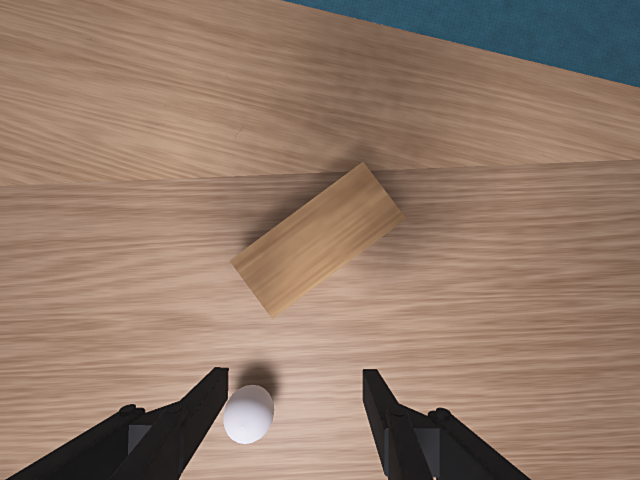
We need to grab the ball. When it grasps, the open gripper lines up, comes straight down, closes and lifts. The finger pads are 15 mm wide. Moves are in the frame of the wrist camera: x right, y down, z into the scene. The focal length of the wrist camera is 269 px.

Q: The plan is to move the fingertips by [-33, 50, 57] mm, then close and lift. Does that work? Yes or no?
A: Yes

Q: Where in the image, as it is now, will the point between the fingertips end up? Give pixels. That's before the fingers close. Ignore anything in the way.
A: [254, 412]

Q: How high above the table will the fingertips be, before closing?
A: 10 mm
